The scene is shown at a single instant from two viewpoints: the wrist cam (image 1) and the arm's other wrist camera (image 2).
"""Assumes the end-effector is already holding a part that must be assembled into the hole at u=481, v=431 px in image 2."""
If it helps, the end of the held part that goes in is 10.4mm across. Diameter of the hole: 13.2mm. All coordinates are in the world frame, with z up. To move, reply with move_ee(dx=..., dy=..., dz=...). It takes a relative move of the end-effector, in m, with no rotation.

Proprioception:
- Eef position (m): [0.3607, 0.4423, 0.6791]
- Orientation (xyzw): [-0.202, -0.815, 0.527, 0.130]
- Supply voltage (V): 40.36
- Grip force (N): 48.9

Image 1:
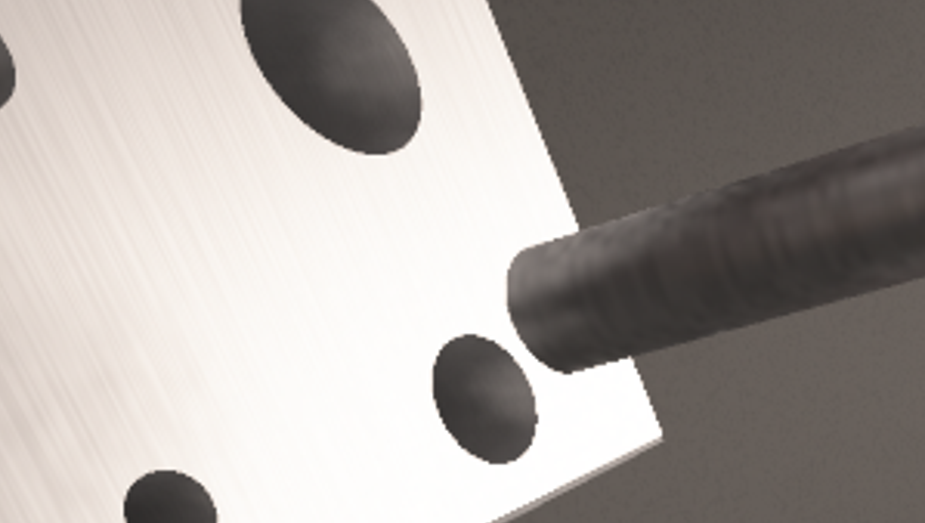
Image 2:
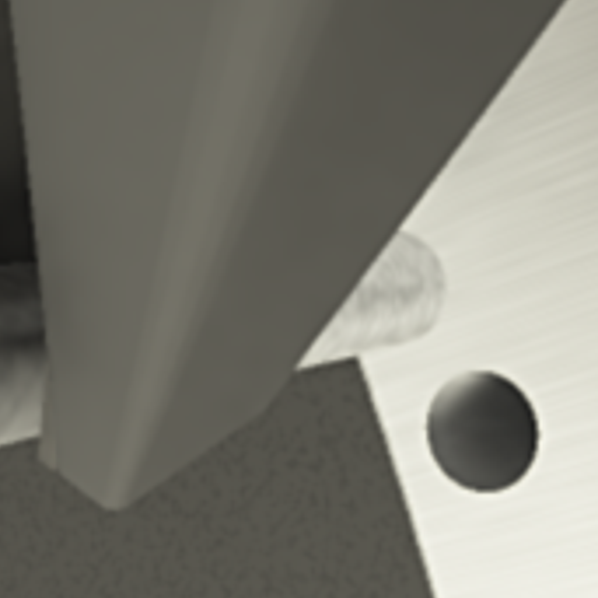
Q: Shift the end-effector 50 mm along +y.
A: move_ee(dx=0.0000, dy=0.0500, dz=0.0000)
